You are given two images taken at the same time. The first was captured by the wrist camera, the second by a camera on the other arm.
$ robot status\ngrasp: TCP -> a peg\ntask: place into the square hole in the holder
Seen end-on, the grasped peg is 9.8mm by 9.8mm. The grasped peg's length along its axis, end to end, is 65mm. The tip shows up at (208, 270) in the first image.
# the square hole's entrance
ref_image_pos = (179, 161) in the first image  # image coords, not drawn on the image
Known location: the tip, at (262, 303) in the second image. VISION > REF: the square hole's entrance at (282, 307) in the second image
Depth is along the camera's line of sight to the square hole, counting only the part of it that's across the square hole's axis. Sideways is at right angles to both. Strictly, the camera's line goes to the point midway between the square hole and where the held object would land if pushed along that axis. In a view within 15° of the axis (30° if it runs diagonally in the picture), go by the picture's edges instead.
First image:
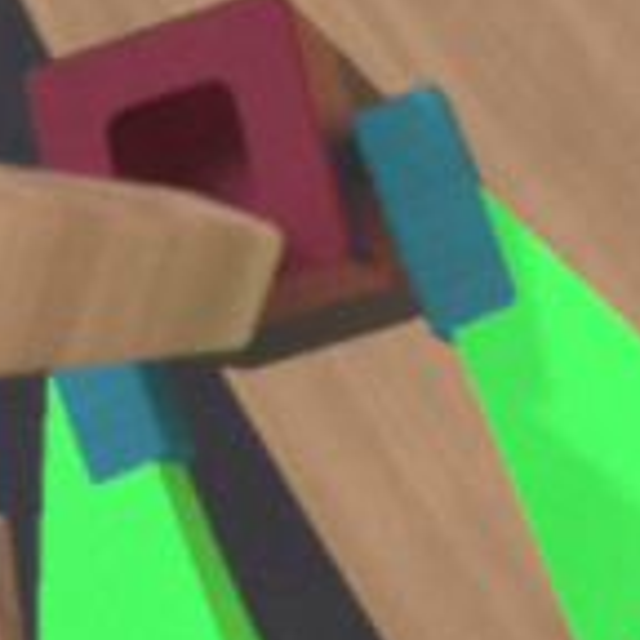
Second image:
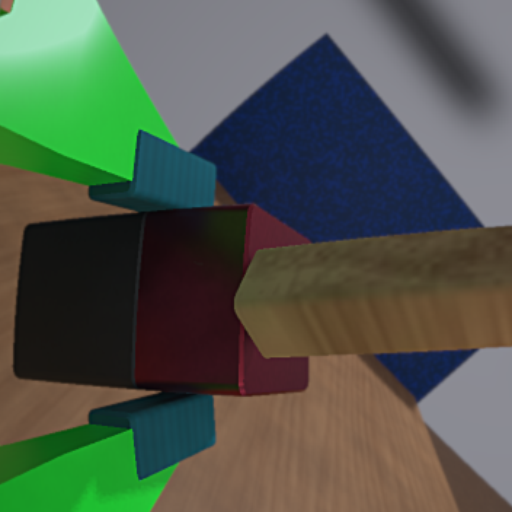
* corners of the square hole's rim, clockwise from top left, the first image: (100, 115), (229, 71), (262, 208), (131, 251)
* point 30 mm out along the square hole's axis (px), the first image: (25, 75)
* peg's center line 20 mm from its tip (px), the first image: (107, 268)
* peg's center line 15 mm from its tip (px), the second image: (380, 294)
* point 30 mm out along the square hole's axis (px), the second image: (507, 307)
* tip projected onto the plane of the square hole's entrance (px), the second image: (252, 303)
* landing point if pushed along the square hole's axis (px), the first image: (213, 272)
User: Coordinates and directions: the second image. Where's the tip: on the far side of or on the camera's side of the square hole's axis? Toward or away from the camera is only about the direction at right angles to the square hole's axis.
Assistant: camera's side
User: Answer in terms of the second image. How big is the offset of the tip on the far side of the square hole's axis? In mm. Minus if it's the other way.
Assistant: -9.2
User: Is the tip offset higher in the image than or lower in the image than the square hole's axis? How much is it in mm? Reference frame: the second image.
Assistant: 0.5 mm higher
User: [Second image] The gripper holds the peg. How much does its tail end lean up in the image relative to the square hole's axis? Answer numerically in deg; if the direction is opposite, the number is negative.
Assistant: 3
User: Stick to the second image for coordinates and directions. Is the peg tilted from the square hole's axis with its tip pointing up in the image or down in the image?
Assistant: down
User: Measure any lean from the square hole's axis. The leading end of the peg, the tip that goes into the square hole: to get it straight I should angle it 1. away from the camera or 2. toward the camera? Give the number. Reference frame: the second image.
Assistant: 2
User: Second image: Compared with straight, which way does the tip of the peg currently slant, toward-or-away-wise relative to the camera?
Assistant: Away from the camera
